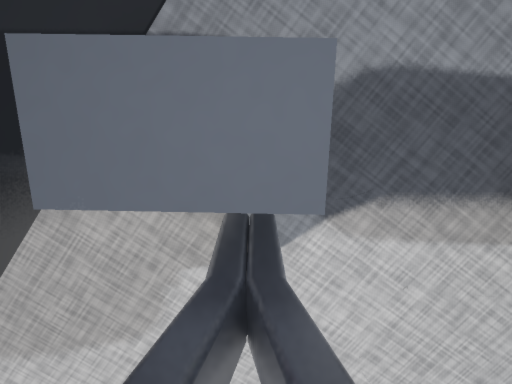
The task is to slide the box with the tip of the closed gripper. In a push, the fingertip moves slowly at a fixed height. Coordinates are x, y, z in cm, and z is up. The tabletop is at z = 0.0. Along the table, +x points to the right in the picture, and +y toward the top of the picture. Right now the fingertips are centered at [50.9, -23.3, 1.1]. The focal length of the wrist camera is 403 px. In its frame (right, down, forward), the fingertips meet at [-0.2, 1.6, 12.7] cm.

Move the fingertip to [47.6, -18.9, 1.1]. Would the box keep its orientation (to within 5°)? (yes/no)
no

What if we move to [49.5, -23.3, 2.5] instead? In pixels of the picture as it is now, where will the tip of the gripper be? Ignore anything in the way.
[197, 264]
